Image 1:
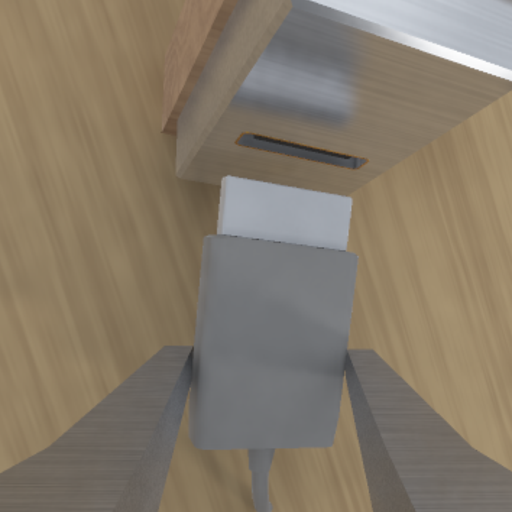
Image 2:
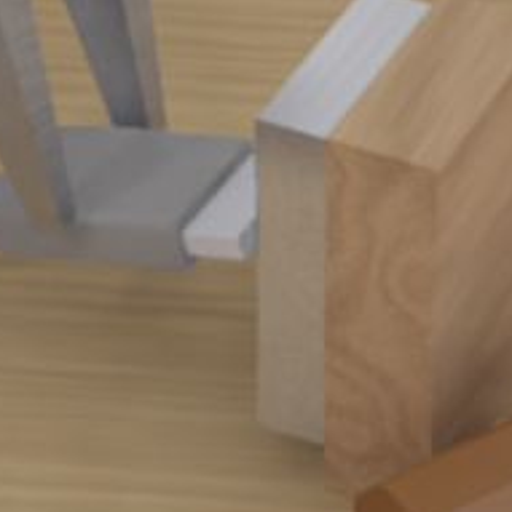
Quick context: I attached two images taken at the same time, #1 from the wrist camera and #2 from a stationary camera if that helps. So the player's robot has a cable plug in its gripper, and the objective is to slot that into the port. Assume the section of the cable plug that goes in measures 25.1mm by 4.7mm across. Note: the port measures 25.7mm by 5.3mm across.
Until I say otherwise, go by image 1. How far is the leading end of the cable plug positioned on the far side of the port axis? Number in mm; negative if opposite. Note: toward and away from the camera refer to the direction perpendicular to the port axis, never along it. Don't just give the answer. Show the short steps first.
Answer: Image 1: tip at [289, 187], port at [304, 152]
Image 2: tip at [274, 208], port at [308, 233]
Let g be the gap along the axis, d the offset away from image 1's camera, and s the offset to the right in image 1
s ≈ -2.7 mm
In image 1 it looks 6.5 mm out along the axis: 0.92 g + 0.4 d + 0.01 s = 6.5
In image 2 it looks -2.4 mm across the axis (down is positive): 0.94 d + 0.34 s = -2.4
Solving: g = 7.8 mm, d = -1.6 mm
So: -1.6
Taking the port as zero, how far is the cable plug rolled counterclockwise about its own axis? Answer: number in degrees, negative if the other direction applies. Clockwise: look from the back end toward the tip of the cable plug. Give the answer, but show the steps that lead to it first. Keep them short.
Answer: Across its tip, its midline runs from [224, 176] to [348, 198]
Matched to the port, that would run from [224, 176] to [347, 198]
So it's rolled about 2° counterclockwise
So: 2
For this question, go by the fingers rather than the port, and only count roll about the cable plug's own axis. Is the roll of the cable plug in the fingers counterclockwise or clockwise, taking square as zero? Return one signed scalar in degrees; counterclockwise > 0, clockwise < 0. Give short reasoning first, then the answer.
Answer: Across its tip, its midline runs from [224, 176] to [348, 198]
Square in the fingers, that would run from [222, 179] to [354, 196]
So it's rolled about 18° clockwise
So: -18
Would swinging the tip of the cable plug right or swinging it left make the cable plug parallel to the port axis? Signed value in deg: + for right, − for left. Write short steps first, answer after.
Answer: Tip at [289, 187]
30 mm back along its center line: [272, 343]
If it were straight, that would be at [286, 345]
The difference has a component of 14.5 px left
At about 5.28 px/mm, that's 14.5 / 5.28 = 2.7 mm
Its back end leans asin(2.7 / 30) = 5° that way, so its tip points right
So: -5
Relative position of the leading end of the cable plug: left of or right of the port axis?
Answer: left
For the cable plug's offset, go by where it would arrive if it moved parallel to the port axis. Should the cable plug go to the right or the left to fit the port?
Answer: It should go to the right.
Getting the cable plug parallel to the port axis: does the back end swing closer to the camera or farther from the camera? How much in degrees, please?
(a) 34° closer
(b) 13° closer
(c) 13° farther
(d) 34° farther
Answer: b
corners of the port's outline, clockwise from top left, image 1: [245, 132], [368, 160], [355, 169], [236, 143]
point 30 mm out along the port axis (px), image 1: [301, 305]
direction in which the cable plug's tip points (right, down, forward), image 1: [0.12, -0.99, -0.12]
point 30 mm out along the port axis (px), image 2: [147, 184]
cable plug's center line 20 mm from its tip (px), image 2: [171, 199]
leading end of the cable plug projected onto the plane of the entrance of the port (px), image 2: [317, 221]
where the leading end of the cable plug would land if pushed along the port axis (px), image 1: [290, 148]
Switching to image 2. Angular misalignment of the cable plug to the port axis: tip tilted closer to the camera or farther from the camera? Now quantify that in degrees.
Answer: 10° closer
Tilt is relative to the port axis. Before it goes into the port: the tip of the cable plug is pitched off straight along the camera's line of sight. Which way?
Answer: Toward the lens
